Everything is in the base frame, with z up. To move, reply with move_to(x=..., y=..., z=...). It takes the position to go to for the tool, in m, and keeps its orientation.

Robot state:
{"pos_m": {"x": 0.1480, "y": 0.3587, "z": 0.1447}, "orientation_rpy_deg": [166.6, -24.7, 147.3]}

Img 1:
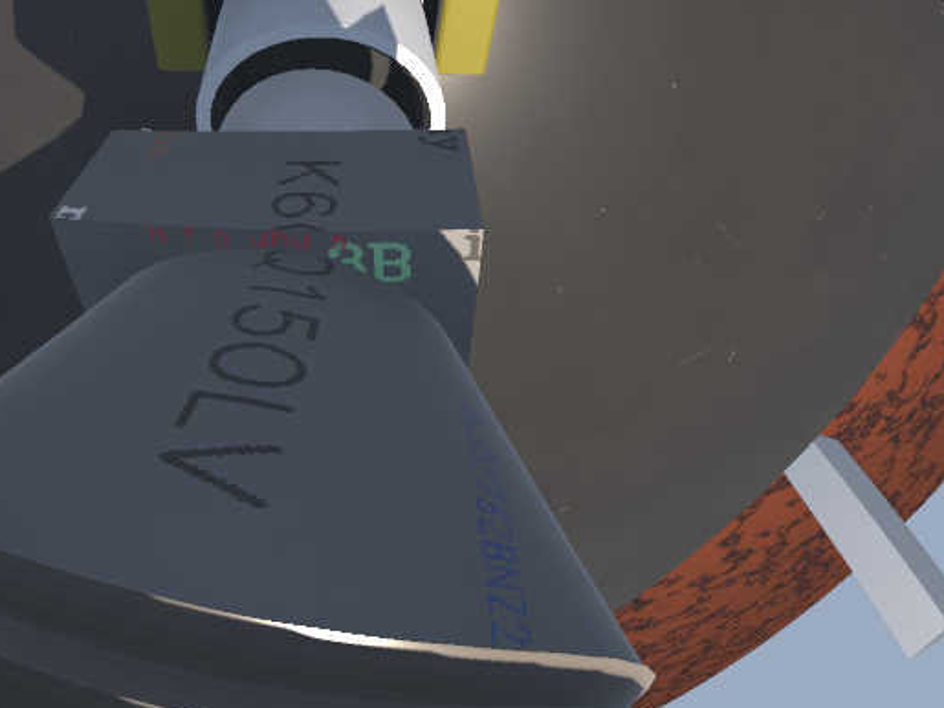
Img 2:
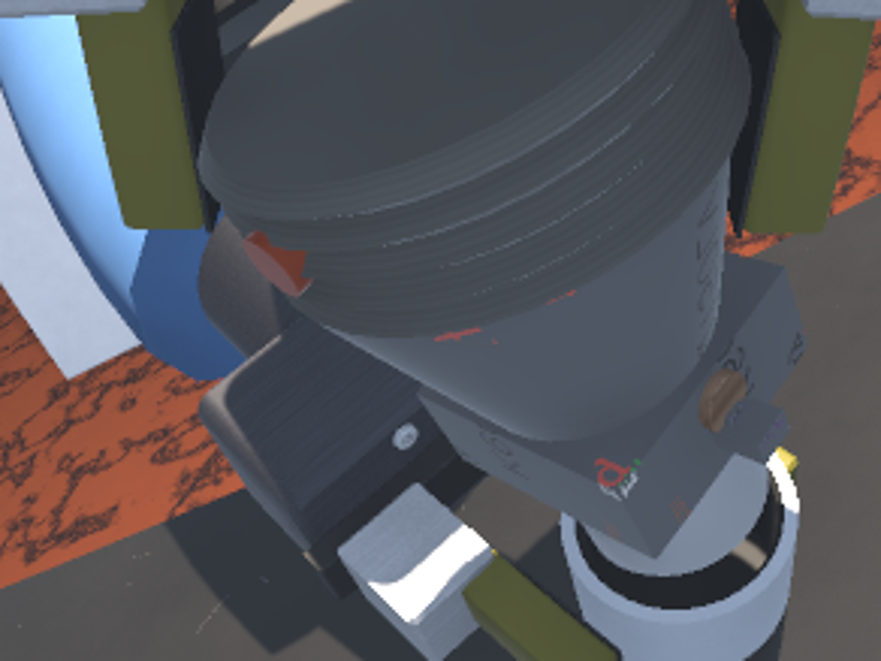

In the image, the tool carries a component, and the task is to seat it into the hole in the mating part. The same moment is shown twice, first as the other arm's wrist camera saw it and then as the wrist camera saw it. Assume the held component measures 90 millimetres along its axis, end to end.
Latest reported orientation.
[166.6, -24.7, 147.3]
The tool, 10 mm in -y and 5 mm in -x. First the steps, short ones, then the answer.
Now at {"x": 0.1480, "y": 0.3587, "z": 0.1447}
Move by {"x": -0.0050, "y": -0.0100, "z": 0.0000}
x: 0.1480 - 0.0050 = 0.1430
y: 0.3587 - 0.0100 = 0.3487
z: 0.1447 + 0.0000 = 0.1447
Final answer: move_to(x=0.1430, y=0.3487, z=0.1447)
